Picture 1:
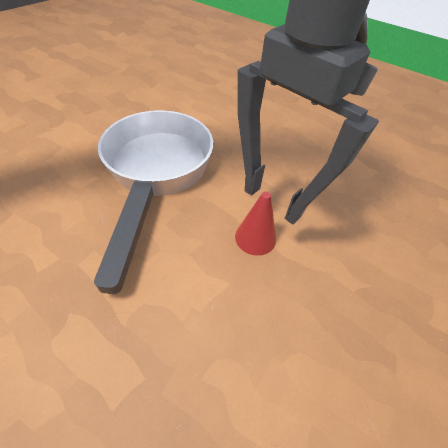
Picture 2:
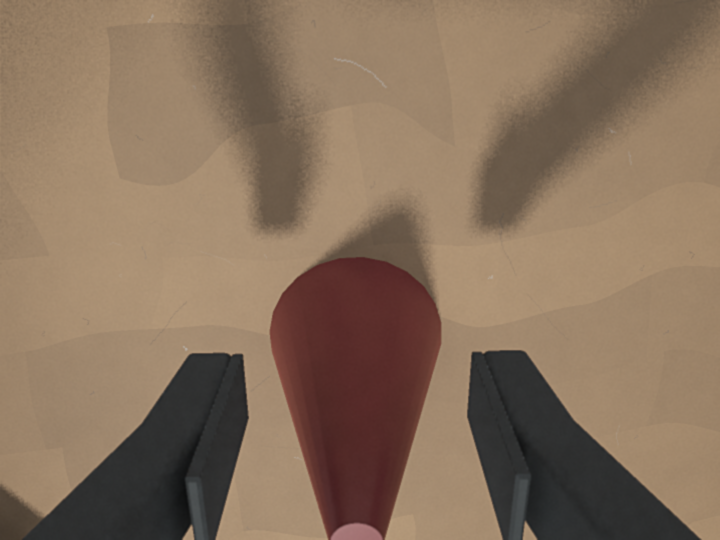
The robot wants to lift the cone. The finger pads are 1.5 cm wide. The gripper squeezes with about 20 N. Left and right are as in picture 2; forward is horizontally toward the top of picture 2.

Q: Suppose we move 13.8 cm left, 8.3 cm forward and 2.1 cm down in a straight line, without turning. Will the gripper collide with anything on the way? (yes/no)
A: no
